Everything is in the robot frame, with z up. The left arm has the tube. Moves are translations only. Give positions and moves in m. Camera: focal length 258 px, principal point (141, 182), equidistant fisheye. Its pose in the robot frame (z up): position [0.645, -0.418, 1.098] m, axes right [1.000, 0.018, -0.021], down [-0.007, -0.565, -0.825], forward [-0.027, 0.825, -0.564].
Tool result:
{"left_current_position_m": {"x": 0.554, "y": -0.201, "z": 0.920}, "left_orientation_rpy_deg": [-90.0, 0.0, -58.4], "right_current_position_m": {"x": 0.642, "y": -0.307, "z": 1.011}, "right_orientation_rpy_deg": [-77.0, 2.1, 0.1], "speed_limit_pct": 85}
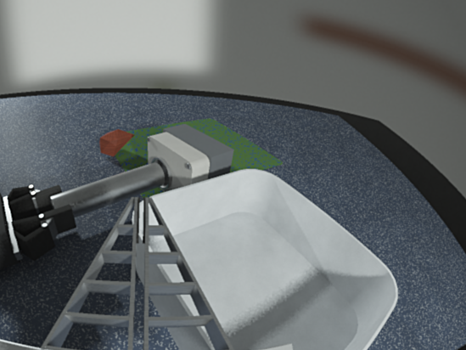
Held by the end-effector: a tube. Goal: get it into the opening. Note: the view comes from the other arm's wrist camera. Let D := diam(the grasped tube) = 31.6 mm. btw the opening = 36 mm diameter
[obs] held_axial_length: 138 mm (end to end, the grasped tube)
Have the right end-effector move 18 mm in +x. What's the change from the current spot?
{"x": 0.018, "y": 0.000, "z": 0.000}
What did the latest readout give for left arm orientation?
[-90.0, 0.0, -58.4]
